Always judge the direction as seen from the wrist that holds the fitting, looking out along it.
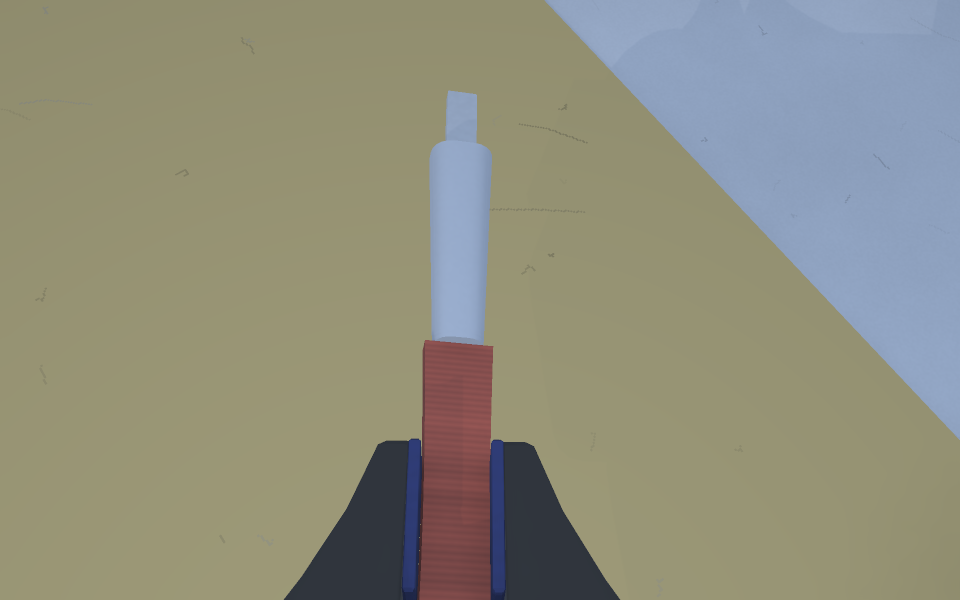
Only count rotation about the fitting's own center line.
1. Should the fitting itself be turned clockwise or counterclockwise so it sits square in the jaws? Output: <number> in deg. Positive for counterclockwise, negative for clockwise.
+8

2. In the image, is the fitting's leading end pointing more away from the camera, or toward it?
Away
